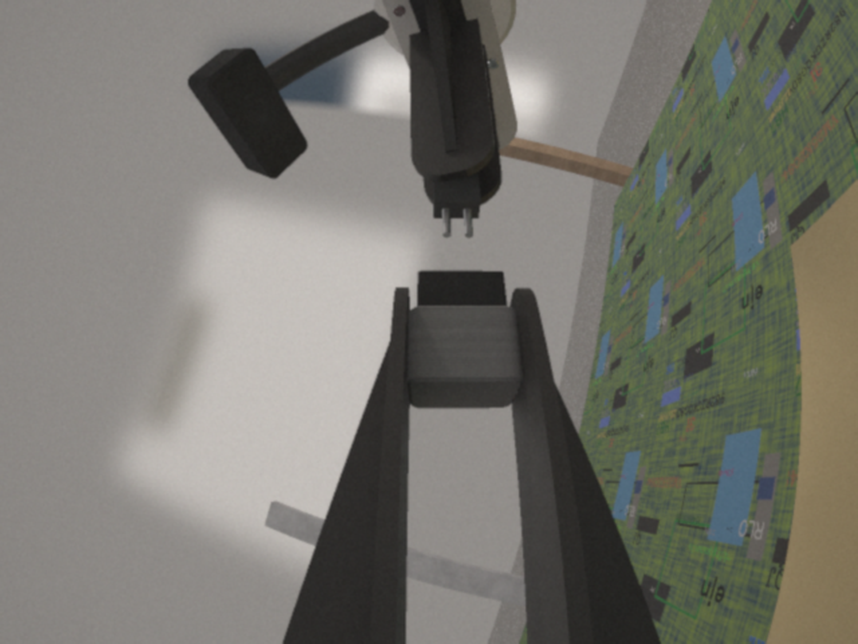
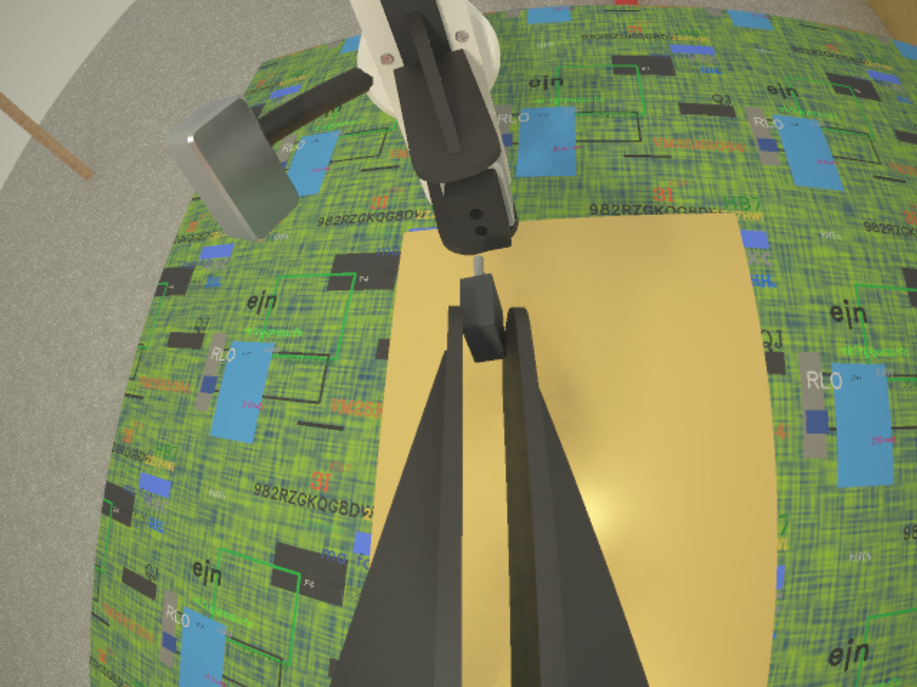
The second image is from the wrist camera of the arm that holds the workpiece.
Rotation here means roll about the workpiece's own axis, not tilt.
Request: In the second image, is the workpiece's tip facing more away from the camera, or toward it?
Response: away
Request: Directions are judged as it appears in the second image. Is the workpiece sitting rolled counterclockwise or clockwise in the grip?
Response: counterclockwise
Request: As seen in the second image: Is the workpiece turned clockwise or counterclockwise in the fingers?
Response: counterclockwise
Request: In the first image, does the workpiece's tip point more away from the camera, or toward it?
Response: toward
